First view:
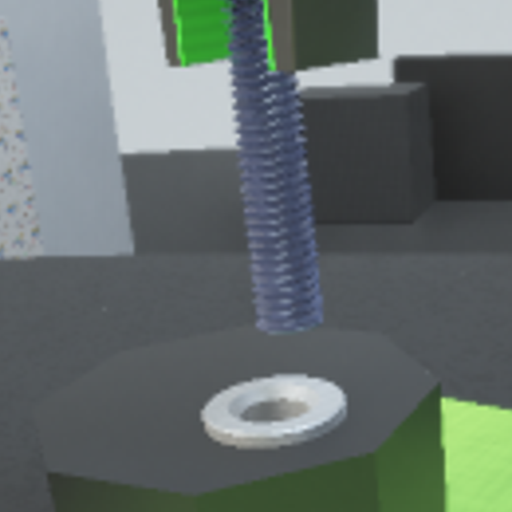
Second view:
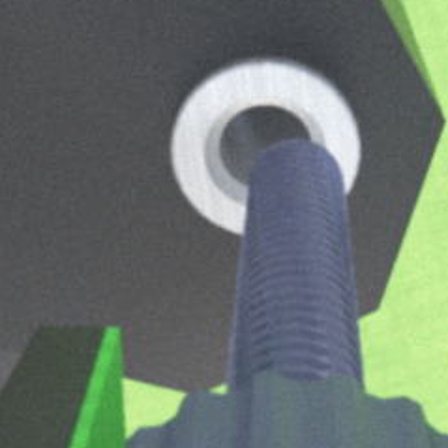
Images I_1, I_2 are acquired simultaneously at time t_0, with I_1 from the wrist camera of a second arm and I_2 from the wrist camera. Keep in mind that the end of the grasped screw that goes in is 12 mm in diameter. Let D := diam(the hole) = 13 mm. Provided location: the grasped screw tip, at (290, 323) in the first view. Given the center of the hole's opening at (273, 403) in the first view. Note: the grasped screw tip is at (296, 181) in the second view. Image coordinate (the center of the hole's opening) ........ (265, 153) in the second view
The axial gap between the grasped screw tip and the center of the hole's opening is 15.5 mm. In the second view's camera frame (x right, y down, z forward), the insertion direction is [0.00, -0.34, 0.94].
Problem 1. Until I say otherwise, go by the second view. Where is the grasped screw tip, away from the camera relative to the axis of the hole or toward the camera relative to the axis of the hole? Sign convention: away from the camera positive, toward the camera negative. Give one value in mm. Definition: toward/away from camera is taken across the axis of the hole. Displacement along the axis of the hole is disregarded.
-3.1
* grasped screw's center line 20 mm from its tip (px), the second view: (296, 261)
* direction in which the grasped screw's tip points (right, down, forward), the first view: [0.08, 0.90, 0.42]
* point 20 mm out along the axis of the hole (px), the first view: (260, 298)
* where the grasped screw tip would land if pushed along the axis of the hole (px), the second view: (296, 133)
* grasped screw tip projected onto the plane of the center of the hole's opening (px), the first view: (299, 404)
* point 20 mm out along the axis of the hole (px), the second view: (260, 219)
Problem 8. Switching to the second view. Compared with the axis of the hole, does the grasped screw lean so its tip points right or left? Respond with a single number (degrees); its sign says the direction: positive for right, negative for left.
0
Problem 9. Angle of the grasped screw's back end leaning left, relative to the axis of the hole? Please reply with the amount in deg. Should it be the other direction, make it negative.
0
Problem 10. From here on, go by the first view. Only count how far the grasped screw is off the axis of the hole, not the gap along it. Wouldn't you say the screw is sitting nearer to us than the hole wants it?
Yes
